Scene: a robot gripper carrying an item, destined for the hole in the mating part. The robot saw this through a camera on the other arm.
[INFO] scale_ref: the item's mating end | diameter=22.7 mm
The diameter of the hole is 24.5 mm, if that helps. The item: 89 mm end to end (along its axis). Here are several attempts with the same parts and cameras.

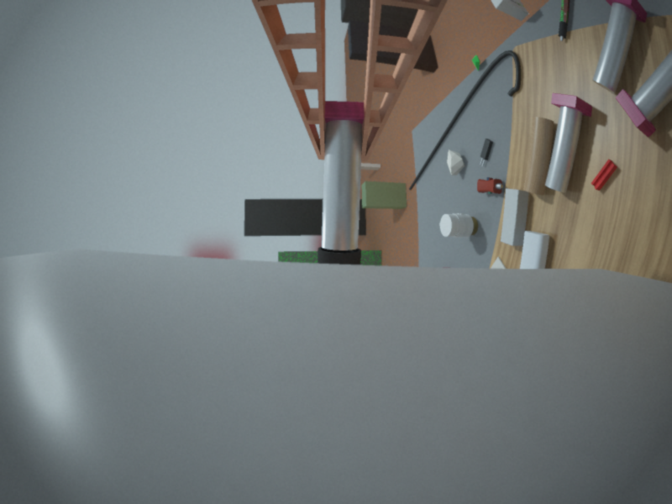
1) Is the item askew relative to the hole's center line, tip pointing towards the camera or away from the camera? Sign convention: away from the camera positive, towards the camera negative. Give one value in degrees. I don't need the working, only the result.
0
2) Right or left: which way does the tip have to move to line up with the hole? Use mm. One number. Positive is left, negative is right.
0.0
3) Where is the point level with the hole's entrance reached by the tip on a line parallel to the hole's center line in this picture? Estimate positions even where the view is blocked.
(339, 249)
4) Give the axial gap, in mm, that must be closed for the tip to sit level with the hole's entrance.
1.6 mm

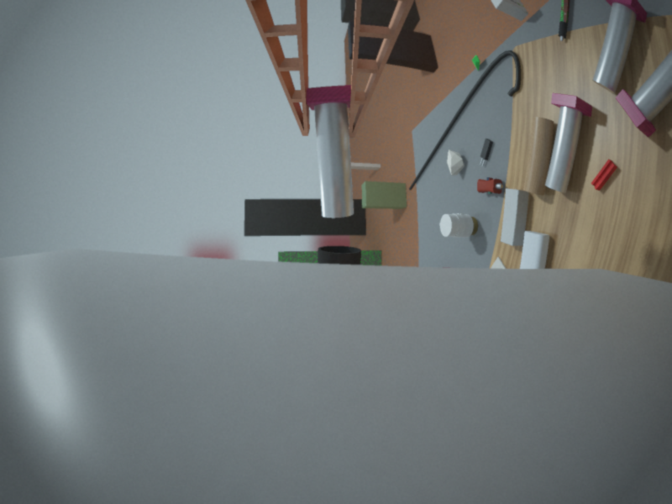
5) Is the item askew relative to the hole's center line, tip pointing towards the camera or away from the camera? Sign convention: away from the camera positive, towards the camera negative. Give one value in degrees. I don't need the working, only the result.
9
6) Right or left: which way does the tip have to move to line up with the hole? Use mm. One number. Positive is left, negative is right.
-2.0
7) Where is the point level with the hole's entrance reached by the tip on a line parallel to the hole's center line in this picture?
(336, 242)
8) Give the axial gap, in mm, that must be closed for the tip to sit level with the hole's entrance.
20.8 mm

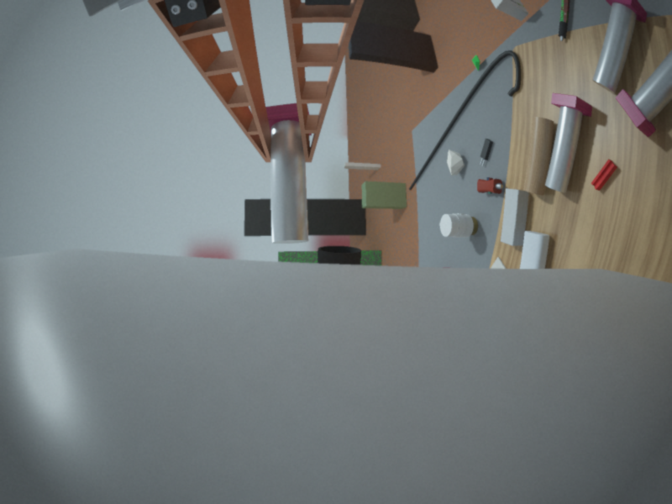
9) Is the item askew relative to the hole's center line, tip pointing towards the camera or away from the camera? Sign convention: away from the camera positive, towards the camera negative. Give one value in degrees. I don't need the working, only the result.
-14
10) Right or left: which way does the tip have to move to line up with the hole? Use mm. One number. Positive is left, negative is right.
-31.0
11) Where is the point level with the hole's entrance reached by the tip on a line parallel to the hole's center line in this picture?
(290, 249)
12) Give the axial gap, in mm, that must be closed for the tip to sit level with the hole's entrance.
4.5 mm

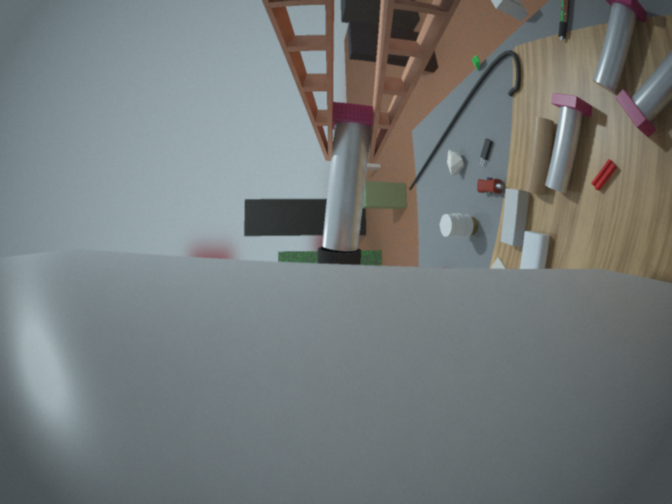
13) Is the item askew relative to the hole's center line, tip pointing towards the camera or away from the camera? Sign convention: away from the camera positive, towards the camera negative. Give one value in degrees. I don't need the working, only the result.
2
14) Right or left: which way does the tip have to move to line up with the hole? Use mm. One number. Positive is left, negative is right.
0.2
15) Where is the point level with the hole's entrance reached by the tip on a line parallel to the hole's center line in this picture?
(339, 248)
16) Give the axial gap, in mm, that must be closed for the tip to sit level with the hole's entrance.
1.0 mm

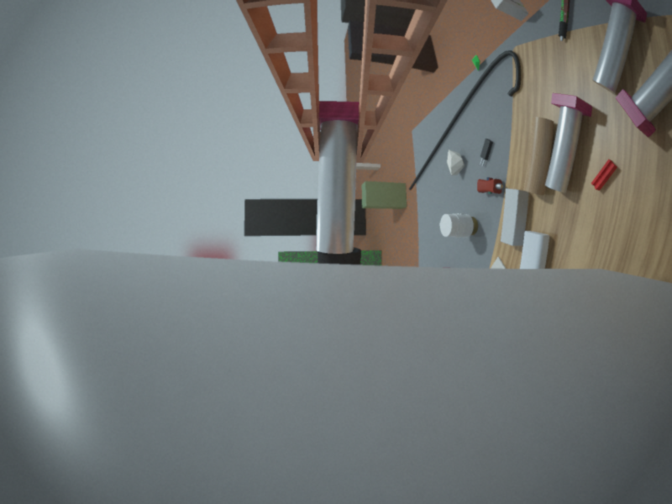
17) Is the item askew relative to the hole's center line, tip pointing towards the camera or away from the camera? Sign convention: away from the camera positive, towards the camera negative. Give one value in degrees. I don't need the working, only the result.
0
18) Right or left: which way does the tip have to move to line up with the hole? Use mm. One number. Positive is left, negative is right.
-3.1
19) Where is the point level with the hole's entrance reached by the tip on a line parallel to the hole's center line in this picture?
(334, 250)
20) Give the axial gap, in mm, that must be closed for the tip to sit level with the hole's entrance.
0.2 mm

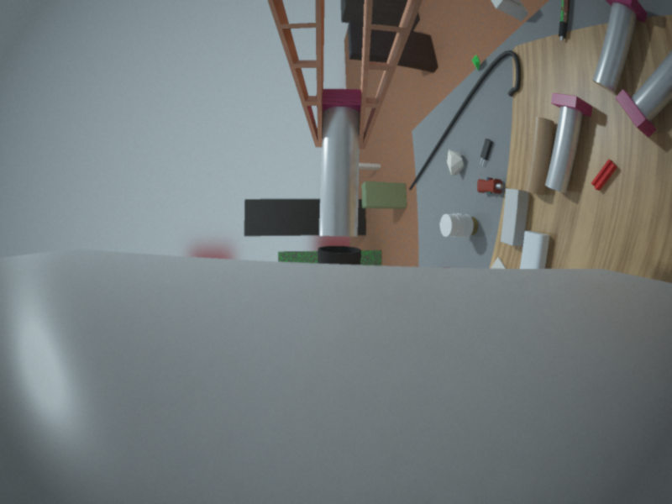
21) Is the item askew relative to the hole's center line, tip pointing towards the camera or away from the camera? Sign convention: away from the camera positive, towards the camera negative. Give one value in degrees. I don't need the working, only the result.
-7
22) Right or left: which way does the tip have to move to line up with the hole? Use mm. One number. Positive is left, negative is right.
-1.1
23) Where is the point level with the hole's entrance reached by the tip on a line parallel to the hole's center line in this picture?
(337, 251)
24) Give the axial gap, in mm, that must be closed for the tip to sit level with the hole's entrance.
9.7 mm

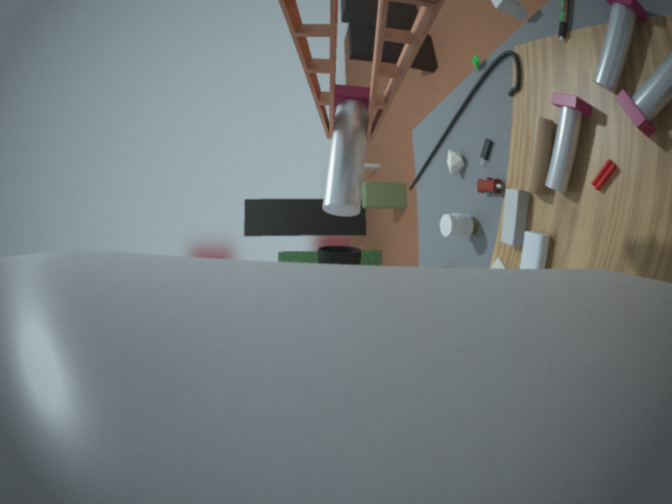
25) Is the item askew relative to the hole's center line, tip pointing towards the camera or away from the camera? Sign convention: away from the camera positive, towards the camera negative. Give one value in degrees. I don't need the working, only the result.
-21
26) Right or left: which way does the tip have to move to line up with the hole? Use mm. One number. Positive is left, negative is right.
0.1
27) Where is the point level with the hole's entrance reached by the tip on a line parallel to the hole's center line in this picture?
(339, 250)
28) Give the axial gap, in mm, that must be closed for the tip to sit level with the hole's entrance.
24.9 mm

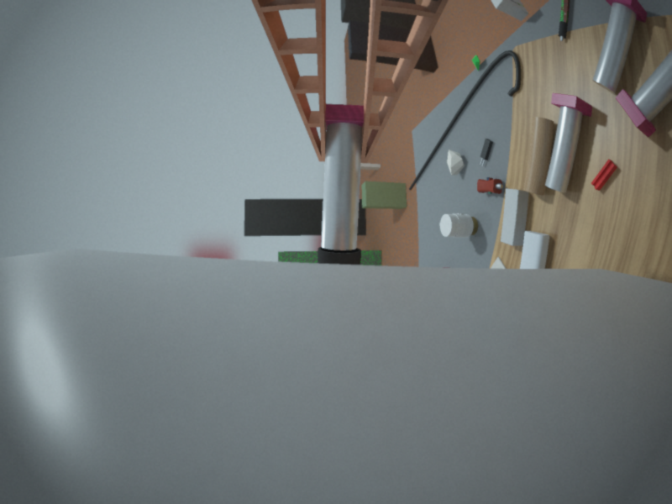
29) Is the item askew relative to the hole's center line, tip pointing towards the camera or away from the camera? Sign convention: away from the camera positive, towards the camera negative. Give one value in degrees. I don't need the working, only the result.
0
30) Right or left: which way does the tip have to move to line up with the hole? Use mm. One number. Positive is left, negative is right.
-0.5
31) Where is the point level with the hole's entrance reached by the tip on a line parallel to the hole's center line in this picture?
(338, 248)
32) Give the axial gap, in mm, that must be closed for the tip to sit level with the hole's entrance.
0.9 mm
